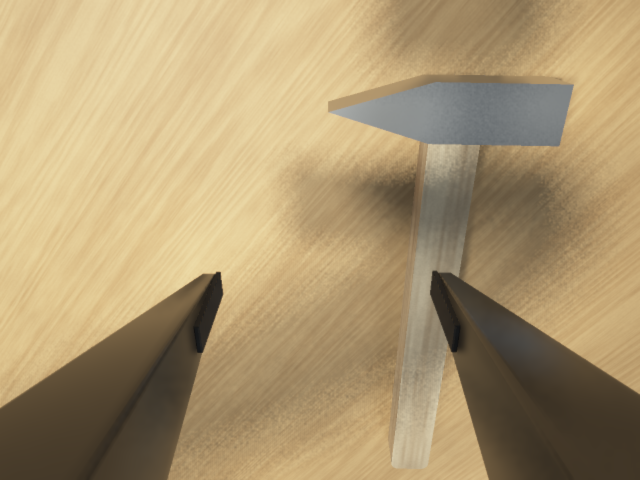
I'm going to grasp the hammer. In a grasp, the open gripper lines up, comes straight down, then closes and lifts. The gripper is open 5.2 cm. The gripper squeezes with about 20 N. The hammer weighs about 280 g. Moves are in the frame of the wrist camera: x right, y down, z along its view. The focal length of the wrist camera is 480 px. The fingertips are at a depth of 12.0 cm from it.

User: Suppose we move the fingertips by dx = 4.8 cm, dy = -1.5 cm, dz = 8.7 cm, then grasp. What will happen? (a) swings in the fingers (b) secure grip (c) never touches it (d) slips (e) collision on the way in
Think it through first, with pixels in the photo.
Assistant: Open fingertips: [374, 229] and [496, 229]
Their height above the table: 0.7 cm
Way in: clear.
The fingers overlap it by 0.9 cm from their tips.
Width at the pads: 1.9 cm
Once gripped, the pads press on it head-on.
Weight: about 280 g
Center of mass: [457, 140], 4.0 cm horizontally from the middle of where it's gripped
The pads can hold that.
Answer: b
